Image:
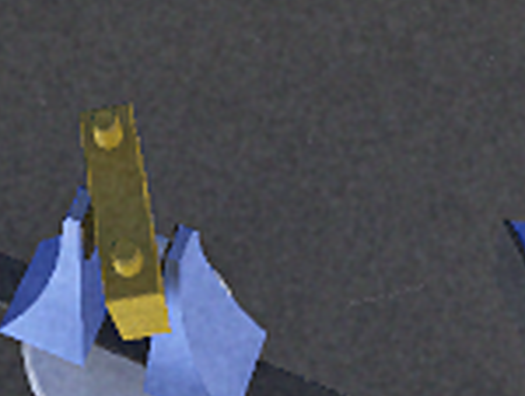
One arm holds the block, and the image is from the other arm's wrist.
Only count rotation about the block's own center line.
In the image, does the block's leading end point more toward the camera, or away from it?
Toward
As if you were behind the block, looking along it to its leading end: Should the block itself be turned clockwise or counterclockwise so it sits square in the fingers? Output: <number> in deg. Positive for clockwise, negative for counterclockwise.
-32
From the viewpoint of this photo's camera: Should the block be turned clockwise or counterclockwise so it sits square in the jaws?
Clockwise
